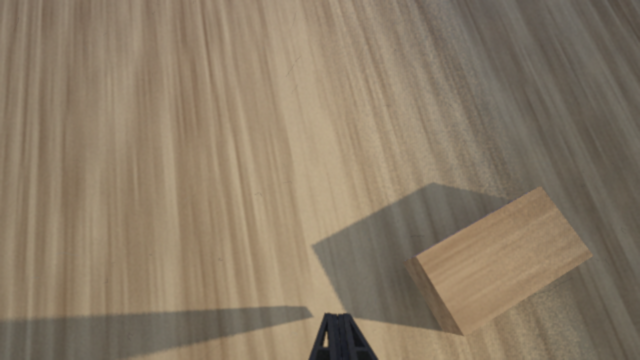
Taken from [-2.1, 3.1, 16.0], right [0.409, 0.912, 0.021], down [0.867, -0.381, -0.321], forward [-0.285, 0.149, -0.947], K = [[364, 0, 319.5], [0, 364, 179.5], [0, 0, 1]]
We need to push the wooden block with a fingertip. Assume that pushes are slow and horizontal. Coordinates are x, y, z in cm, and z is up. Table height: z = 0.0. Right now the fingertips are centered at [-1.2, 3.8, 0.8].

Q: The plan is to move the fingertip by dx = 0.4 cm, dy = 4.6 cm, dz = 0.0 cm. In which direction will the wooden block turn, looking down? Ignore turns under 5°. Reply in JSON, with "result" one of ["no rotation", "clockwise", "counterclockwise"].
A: {"result": "no rotation"}

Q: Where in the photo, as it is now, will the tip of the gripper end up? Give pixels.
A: [444, 277]
